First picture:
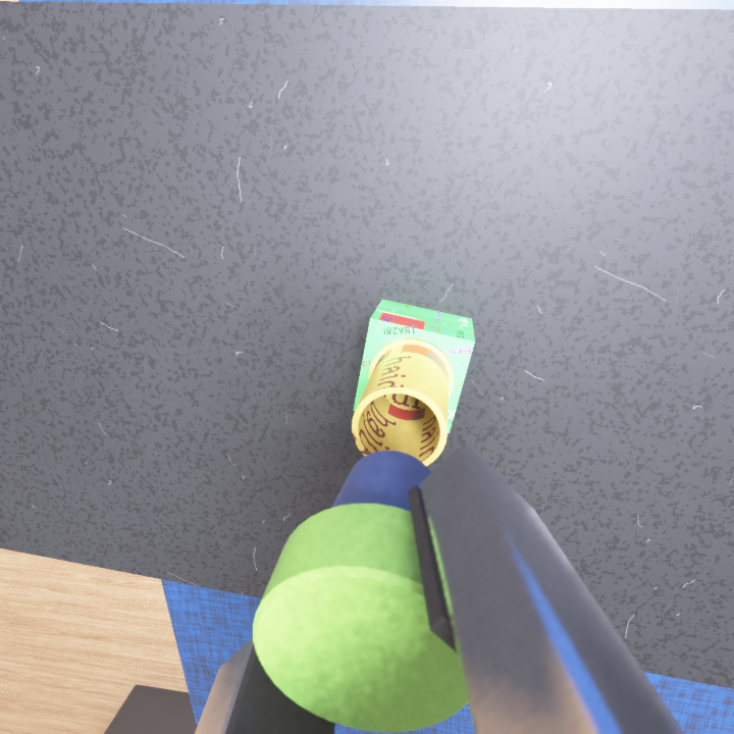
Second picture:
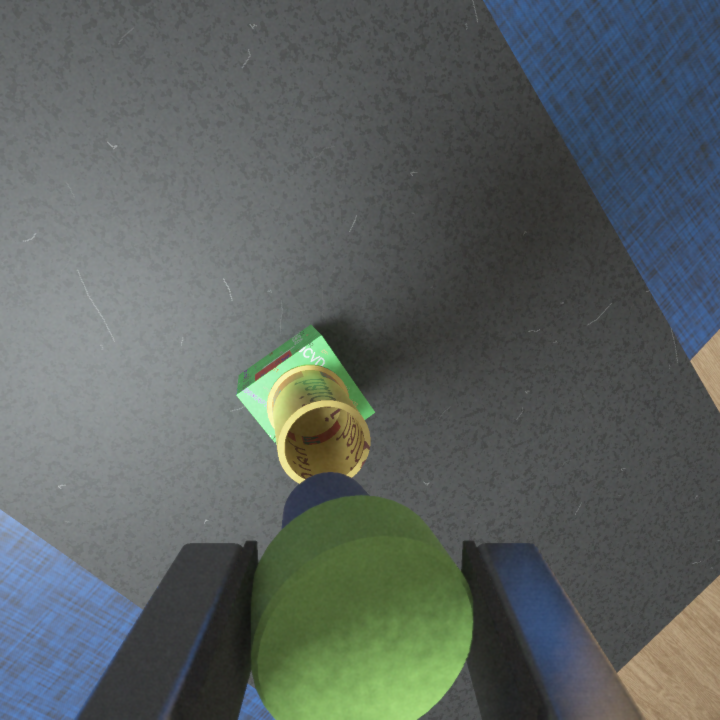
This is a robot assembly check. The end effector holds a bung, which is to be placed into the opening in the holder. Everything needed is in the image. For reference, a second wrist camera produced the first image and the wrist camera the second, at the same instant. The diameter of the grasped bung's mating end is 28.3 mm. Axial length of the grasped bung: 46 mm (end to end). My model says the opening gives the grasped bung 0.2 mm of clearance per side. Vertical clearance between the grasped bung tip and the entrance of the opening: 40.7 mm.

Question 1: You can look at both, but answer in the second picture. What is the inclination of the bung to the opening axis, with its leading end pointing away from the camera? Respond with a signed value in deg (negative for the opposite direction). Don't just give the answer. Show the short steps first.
If it were straight, the bung would be seen about 32° from end-on
It's seen about 30° from end-on
Its back end leans 32 - 30 = 2° nearer to the camera, so its leading end points further from the camera
Final answer: +2

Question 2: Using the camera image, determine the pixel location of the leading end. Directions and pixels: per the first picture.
(391,488)

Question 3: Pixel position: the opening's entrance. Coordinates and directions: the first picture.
(398,431)

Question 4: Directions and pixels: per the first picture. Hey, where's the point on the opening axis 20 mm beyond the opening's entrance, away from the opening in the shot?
(391,462)

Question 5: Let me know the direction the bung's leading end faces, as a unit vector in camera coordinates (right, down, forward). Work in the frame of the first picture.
[0.14, -0.38, 0.91]

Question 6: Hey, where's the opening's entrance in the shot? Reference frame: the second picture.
(325,445)

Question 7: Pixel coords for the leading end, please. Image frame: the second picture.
(326,513)

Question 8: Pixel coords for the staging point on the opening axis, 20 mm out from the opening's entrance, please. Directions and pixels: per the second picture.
(335,470)

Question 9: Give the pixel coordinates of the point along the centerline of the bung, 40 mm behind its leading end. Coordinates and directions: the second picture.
(362,621)

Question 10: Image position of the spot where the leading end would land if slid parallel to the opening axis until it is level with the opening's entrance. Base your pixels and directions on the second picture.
(308,452)

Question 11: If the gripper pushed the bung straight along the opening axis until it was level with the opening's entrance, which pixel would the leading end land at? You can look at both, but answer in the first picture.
(406,416)

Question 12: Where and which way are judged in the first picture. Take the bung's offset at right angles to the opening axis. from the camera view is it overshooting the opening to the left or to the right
to the right

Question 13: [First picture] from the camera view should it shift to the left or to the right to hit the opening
to the left

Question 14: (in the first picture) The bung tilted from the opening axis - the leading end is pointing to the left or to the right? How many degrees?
left, 2°

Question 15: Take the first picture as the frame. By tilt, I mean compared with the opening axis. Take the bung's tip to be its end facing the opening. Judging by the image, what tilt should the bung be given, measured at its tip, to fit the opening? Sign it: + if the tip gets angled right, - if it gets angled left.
2°
